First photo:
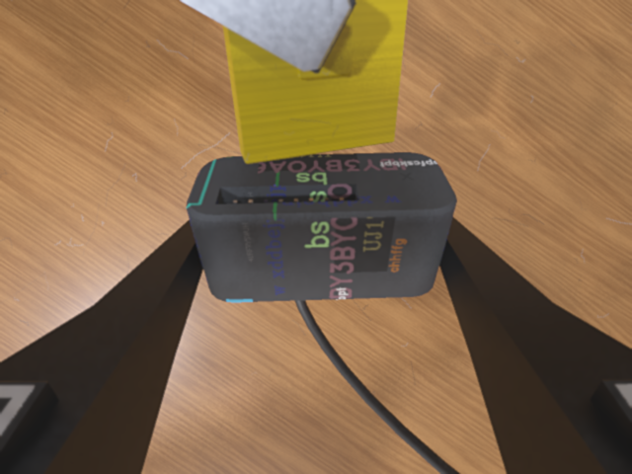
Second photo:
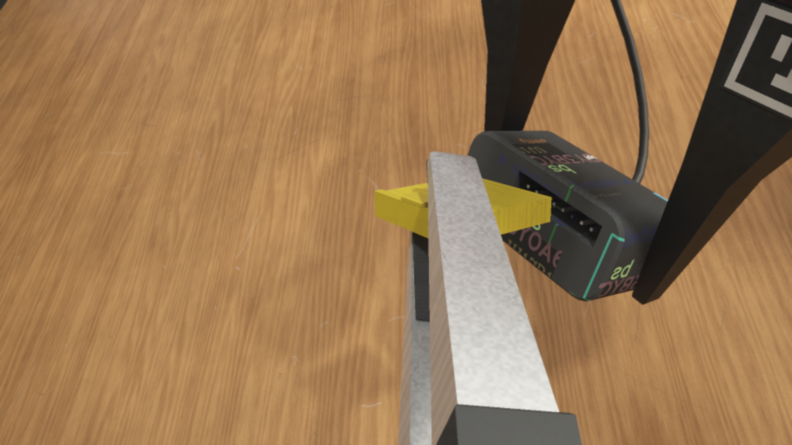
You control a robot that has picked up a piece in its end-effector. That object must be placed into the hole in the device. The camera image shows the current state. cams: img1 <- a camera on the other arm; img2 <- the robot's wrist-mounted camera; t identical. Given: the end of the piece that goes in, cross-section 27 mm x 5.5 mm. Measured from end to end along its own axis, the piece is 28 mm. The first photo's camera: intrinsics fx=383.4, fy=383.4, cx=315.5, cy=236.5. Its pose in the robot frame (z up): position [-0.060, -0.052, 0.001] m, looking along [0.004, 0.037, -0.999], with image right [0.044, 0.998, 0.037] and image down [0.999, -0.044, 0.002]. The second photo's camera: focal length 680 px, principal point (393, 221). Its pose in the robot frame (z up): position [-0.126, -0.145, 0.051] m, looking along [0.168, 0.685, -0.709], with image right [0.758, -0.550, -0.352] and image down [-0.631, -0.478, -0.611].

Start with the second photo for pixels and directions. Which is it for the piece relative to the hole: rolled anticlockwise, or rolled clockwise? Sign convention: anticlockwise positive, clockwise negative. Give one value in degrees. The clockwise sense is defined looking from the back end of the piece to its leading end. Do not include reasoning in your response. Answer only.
16.8
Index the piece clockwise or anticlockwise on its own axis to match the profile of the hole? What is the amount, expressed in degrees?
16.8° clockwise
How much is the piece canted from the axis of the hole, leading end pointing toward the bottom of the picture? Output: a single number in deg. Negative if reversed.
-5.4
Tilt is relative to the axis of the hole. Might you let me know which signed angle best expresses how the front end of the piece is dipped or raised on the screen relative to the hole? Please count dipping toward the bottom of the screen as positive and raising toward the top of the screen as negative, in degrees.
-5.4°
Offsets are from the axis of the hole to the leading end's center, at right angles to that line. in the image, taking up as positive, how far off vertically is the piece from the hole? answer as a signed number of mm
+3.7 mm
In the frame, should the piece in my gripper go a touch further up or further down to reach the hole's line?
down
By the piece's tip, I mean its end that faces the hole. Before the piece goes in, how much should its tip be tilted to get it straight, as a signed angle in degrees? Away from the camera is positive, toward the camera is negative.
+3.0°
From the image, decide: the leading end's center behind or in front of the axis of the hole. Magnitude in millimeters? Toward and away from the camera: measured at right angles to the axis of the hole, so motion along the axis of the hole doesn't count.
4.8 mm behind
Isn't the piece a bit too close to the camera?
No
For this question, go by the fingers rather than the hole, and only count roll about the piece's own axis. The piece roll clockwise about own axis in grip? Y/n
no
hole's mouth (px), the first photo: (288, 193)
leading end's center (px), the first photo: (318, 147)
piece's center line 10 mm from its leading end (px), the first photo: (317, 89)
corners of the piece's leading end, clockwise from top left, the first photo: (240, 152), (380, 133), (394, 142), (245, 164)
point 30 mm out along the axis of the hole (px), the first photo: (276, 20)
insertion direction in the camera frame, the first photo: [0.01, 0.76, 0.65]
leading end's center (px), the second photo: (508, 196)
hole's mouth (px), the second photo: (554, 207)
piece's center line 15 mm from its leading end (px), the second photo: (458, 207)
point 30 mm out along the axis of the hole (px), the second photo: (458, 218)
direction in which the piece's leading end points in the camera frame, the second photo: [0.82, -0.18, 0.54]
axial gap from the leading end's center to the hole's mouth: 9.9 mm
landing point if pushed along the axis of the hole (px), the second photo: (537, 193)
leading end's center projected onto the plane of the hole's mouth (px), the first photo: (318, 194)
